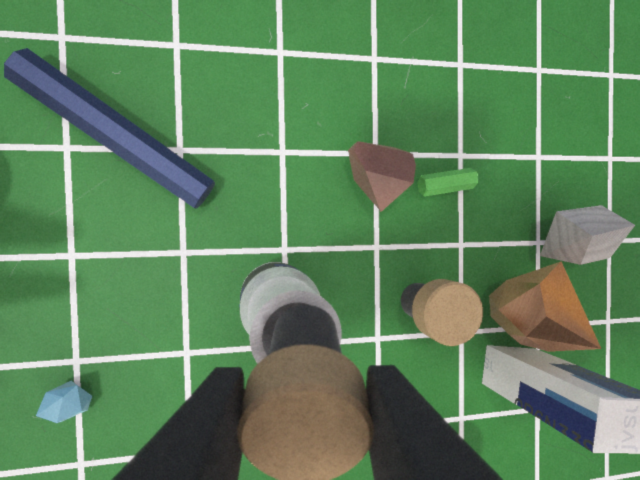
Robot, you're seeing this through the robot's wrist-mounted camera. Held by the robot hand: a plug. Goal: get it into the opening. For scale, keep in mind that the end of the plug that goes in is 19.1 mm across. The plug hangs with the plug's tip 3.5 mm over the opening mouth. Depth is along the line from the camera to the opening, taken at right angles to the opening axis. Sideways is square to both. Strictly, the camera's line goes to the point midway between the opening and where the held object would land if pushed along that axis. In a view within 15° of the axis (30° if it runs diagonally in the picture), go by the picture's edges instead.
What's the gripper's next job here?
Tilt the plug's rear end 18 degrees right and 14 degrees closer to the camera, pivoting on its tip. Shift the plug 2.8 mm left and 1.1 mm farther from the camera. Then push it straight in.
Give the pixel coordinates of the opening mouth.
(296, 336)
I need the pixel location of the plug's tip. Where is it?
(305, 331)
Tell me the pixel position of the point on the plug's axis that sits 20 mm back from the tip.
(305, 382)
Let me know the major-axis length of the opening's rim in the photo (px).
70
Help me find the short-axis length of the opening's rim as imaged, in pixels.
66
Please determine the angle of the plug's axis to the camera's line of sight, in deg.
36
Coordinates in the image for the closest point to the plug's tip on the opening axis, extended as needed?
(298, 340)
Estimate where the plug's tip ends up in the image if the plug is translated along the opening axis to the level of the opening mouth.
(303, 328)
